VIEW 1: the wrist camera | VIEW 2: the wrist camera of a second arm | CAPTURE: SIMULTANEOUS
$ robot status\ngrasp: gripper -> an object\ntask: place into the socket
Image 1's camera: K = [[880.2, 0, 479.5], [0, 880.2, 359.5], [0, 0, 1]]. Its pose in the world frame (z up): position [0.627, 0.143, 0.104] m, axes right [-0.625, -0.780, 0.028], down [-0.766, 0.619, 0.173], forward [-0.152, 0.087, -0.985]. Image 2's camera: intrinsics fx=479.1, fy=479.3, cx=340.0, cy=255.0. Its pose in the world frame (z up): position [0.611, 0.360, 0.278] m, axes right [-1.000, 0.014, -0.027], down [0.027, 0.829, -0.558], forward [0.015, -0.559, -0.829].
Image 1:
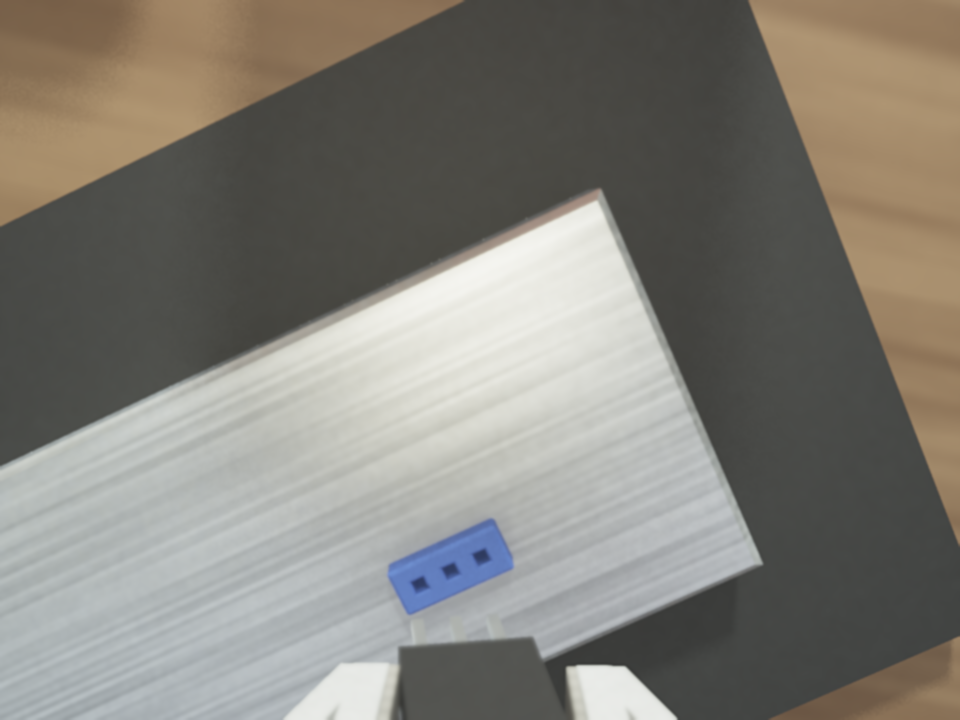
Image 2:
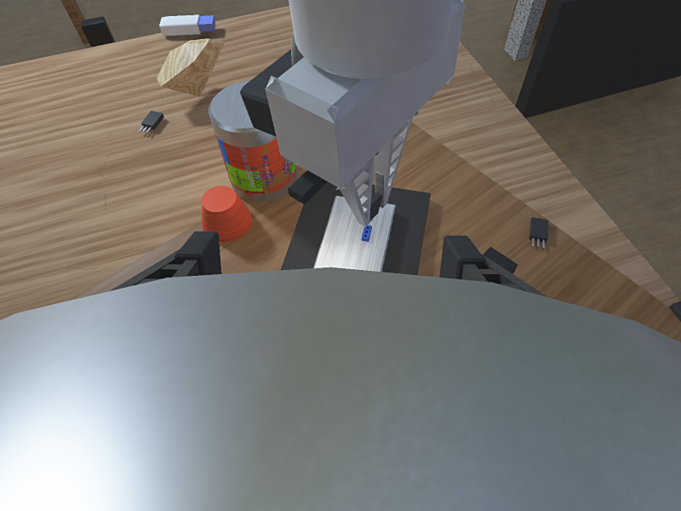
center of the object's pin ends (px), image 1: (455, 621)
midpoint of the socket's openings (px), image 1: (450, 572)
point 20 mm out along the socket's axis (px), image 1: (449, 675)
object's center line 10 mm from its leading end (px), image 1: (471, 685)
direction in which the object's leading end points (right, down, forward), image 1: [-0.16, -0.24, 0.96]
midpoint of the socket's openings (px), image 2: (366, 231)
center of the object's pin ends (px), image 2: (368, 223)
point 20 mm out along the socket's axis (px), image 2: (367, 213)
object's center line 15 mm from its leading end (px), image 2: (372, 208)
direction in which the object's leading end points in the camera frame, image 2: [-0.11, 0.61, 0.79]
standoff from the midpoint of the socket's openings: 9 mm
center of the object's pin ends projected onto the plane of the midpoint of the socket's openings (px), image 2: (368, 232)
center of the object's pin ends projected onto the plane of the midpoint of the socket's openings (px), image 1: (455, 580)
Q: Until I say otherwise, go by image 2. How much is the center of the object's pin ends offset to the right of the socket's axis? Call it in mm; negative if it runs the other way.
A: 1
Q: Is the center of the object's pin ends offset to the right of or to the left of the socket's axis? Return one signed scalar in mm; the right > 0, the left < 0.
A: 1
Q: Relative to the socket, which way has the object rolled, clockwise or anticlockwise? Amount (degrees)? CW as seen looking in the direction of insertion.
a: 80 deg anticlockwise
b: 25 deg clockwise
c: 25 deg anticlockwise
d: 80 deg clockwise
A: b
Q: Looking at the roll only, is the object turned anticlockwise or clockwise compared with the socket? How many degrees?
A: clockwise, 25 deg
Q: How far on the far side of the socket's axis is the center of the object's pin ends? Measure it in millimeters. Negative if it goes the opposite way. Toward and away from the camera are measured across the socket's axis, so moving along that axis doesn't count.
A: 0
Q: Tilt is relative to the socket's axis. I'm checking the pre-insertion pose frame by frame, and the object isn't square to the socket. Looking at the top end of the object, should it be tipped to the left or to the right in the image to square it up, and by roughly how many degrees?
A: To the left, about 7°
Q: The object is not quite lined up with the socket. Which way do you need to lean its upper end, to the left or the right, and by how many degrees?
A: To the left, 7°
